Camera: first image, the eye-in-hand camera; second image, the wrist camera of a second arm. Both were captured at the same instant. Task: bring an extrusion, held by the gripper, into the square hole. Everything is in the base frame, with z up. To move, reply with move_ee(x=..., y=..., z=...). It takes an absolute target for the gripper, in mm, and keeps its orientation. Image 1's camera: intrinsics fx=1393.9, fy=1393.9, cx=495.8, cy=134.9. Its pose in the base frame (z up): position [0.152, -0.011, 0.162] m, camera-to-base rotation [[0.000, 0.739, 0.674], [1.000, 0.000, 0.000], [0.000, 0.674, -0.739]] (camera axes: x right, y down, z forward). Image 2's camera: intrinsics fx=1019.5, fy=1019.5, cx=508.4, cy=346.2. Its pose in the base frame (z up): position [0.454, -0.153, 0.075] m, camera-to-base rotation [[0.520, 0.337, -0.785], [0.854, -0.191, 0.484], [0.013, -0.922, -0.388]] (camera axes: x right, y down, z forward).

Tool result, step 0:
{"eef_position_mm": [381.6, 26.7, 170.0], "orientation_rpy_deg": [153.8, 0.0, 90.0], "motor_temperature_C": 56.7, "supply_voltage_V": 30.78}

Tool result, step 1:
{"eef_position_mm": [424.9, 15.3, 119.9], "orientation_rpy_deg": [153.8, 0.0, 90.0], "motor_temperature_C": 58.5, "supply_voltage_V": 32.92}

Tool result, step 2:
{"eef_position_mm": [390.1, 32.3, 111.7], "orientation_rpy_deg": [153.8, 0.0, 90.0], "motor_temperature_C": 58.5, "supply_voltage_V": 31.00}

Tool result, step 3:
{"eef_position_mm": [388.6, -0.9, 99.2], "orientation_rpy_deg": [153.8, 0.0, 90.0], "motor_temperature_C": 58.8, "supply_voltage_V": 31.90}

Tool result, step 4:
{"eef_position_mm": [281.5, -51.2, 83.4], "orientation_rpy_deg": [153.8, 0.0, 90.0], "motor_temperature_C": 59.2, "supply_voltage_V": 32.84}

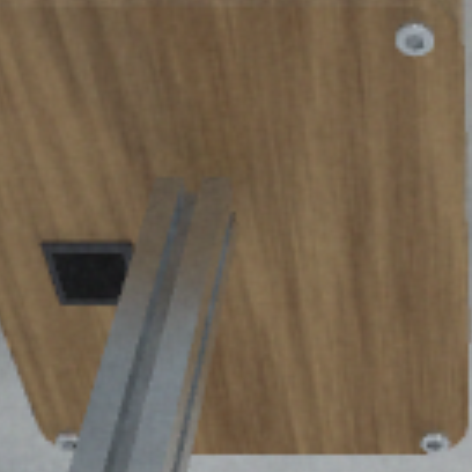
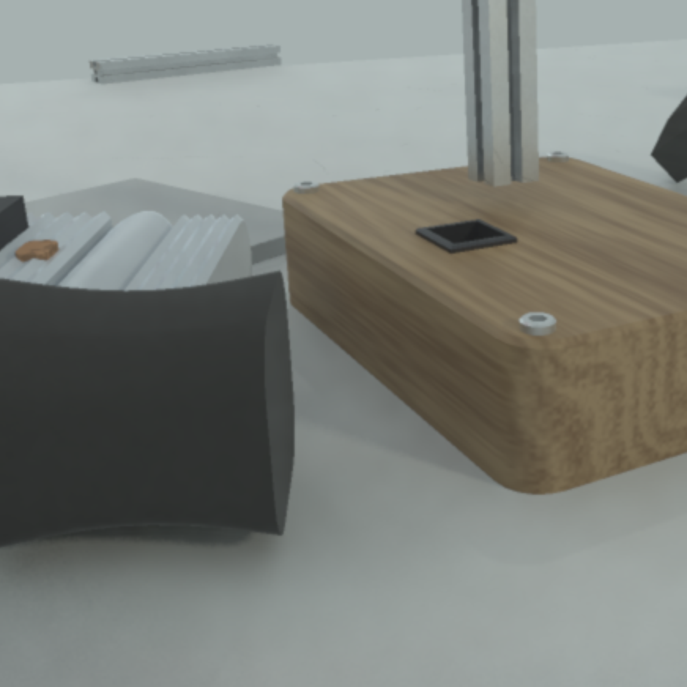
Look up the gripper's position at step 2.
[390.1, 32.3, 111.7]
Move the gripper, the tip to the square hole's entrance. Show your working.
Now at [281.5, -51.2, 83.4]
Move by [18.1, -18.4, -3.1]
x: 281.5 + 18.1 = 299.6
y: -51.2 - 18.4 = -69.6
z: 83.4 - 3.1 = 80.3
So: move_ee(x=299.6, y=-69.6, z=80.3)
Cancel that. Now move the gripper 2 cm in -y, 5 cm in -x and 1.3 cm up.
move_ee(x=231.5, y=-71.2, z=96.4)
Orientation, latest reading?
[153.8, 0.0, 90.0]
